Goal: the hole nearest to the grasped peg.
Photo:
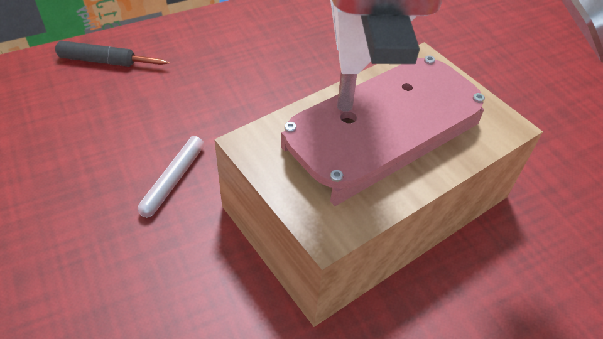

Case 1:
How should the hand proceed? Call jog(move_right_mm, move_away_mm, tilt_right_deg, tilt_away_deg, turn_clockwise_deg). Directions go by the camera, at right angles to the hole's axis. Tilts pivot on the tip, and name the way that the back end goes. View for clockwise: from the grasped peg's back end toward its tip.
jog(2.2, -3.7, 1, -6, 0)

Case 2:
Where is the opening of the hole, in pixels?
x=348, y=116

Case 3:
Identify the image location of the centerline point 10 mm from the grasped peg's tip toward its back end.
x=347, y=87

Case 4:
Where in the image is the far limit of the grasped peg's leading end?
x=345, y=102

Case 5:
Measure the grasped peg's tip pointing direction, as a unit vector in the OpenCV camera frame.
[-0.04, 0.71, 0.70]

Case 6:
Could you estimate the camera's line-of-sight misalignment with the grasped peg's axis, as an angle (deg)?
52°

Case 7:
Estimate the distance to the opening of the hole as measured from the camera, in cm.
23.7 cm

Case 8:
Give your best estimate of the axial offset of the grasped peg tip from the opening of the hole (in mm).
2 mm

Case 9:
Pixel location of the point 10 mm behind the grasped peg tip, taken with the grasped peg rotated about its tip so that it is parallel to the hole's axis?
x=347, y=89

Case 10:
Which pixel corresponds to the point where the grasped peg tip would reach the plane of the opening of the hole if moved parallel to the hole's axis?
x=344, y=109
